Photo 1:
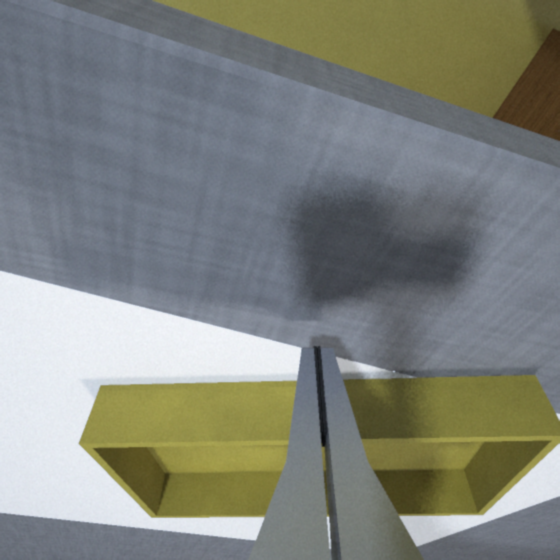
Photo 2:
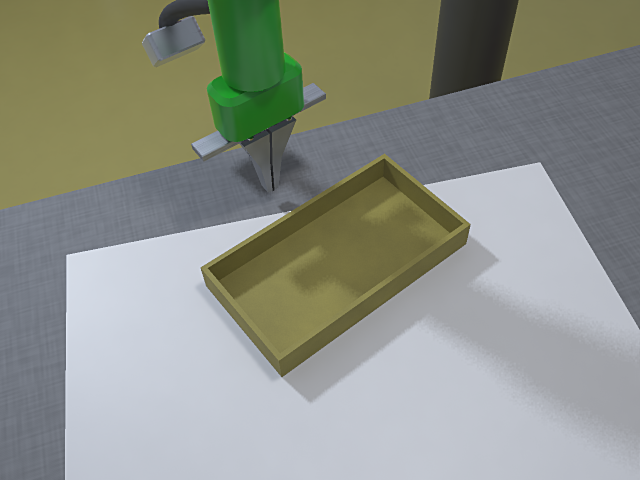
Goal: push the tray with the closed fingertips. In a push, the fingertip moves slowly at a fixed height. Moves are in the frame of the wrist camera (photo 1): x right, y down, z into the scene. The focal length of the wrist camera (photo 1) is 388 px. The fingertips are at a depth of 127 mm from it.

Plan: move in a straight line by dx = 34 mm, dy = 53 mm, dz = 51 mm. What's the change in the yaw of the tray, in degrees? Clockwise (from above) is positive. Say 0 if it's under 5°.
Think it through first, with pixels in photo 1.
The push goes from (316, 354) to (379, 448).
In photo 1, it goes mostly down.
The center of mass is at (313, 446). Projected to the push's height, it's at (314, 462).
The push's line passes right of the center of mass.
Pushing down, right of the center of mass, turns it clockwise.
Answer: 20
